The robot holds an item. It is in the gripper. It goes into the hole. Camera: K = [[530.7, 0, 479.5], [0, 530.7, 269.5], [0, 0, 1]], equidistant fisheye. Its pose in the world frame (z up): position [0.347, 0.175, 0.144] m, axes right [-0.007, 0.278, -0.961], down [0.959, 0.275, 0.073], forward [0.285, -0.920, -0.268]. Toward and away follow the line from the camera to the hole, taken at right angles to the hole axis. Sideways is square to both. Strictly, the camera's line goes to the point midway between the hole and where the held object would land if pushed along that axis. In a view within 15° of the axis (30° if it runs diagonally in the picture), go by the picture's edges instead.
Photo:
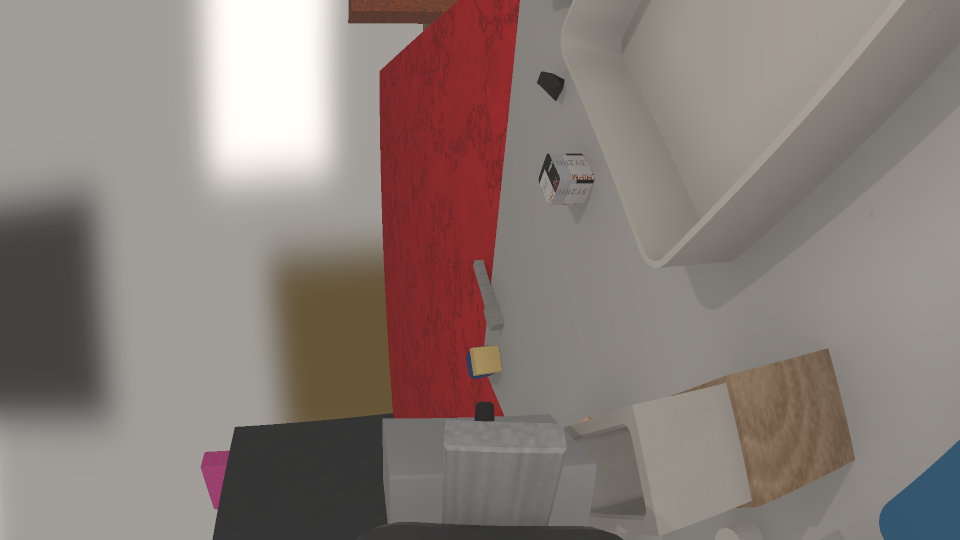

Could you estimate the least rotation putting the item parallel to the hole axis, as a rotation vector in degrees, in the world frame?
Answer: [-5, 5, 0]

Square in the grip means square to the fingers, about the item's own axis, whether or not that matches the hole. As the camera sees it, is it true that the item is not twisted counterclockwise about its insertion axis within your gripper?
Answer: No

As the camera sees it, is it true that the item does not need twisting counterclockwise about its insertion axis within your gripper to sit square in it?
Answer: Yes

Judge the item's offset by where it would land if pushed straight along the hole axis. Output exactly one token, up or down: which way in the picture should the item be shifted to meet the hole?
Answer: down

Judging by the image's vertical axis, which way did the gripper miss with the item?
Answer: Up

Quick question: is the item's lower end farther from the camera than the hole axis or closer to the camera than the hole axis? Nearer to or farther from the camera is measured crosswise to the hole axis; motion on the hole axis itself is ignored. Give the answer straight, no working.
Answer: Farther

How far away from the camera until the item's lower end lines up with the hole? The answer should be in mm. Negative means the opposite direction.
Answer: -4.6

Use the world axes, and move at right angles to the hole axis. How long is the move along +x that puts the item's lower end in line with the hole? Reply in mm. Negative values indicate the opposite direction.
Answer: 0.2

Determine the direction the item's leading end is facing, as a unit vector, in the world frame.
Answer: [0.08, 0.08, -0.99]

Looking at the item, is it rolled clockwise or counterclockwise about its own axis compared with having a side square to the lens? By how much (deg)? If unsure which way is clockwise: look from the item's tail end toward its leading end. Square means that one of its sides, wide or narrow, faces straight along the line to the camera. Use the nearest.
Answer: 28° clockwise

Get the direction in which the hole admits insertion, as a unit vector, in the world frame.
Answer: [0.00, 0.00, -1.00]

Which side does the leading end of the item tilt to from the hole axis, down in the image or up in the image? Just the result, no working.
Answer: Down

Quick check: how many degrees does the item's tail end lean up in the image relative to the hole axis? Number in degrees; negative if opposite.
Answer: 7

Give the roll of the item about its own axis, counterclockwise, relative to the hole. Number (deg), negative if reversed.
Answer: -29

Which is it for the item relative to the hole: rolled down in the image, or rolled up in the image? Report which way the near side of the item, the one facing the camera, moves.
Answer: Down

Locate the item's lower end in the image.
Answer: [566, 468]

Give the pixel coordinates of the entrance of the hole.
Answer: [602, 475]

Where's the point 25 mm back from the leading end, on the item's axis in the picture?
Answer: [482, 474]

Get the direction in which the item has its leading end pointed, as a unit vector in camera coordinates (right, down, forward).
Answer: [0.98, 0.03, 0.22]

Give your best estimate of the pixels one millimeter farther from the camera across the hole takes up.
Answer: 1.5

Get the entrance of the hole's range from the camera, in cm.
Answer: 15.7 cm

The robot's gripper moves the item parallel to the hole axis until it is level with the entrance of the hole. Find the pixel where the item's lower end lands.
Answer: [592, 462]

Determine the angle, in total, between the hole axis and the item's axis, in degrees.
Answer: 7
